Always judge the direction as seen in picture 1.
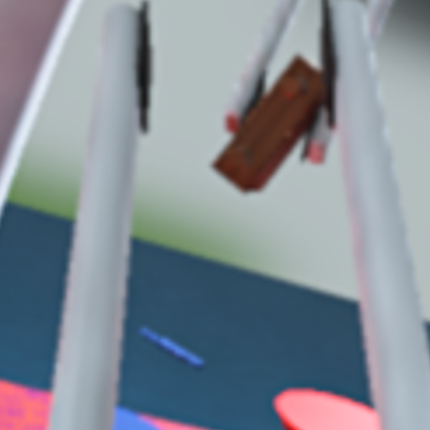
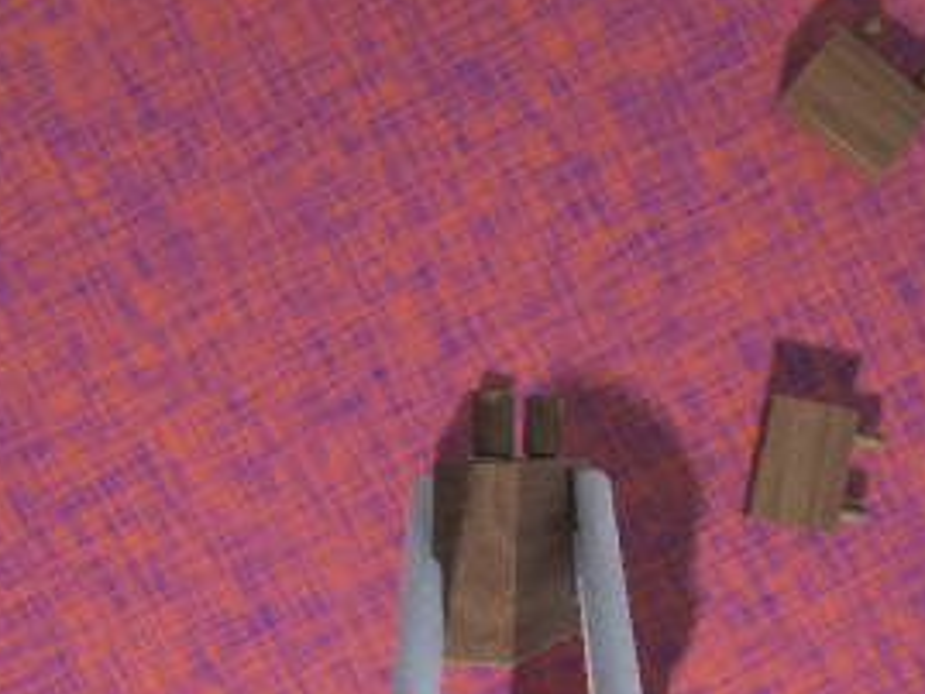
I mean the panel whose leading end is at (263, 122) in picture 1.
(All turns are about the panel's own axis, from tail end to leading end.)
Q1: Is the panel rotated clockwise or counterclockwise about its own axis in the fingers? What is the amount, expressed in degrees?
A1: Clockwise, 18 degrees

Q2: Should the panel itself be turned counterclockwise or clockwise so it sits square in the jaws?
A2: Counterclockwise
